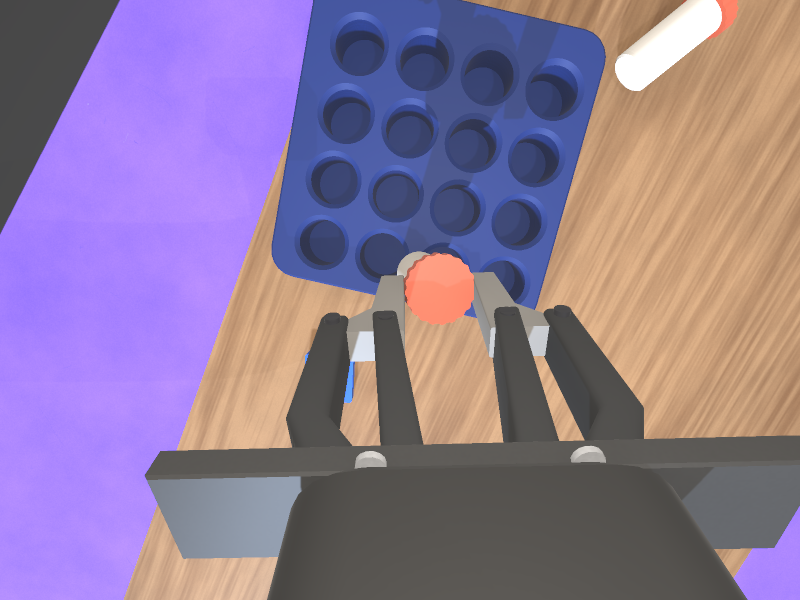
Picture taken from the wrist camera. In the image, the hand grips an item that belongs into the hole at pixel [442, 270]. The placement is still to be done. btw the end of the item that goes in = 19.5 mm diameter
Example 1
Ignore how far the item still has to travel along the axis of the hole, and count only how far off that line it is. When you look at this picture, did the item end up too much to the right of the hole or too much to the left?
left

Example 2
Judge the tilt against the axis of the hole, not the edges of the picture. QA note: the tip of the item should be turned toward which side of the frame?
Right

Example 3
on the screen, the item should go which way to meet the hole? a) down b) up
b
